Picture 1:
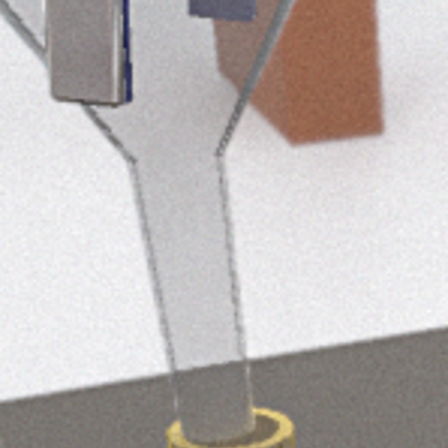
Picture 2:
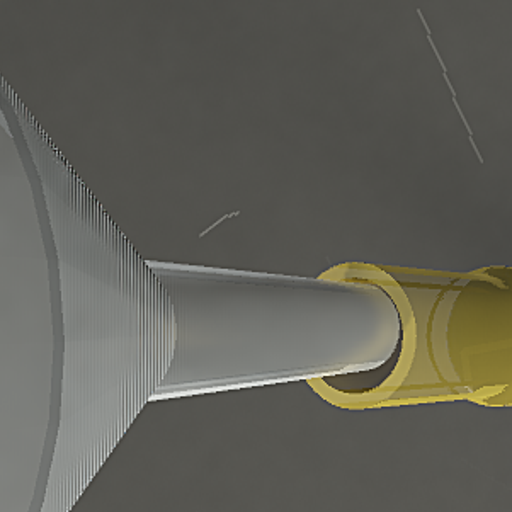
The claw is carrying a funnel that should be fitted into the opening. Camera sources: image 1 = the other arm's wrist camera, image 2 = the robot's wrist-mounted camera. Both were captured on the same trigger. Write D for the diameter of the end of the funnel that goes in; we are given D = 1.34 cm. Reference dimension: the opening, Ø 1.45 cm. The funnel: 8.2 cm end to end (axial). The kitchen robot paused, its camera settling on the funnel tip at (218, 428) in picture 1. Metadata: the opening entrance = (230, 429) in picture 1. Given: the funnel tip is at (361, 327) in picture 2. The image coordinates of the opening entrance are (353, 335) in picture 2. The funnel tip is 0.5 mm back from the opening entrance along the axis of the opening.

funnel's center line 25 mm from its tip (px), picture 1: (192, 262)
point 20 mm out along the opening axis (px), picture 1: (217, 299)
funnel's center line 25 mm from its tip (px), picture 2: (226, 329)
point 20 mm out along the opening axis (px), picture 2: (240, 335)
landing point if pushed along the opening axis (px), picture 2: (363, 327)
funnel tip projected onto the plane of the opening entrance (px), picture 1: (218, 431)
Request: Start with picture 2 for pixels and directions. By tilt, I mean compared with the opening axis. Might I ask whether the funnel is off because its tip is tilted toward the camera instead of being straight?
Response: No
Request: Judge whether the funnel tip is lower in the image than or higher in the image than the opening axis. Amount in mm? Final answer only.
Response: 1.1 mm higher
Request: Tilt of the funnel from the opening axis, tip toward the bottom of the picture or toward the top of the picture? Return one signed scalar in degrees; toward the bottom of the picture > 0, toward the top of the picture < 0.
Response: -1
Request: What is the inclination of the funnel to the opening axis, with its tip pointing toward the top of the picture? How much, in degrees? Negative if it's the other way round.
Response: 1
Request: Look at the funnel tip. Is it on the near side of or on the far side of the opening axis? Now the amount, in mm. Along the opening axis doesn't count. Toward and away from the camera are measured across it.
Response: 1.5 mm to the near side
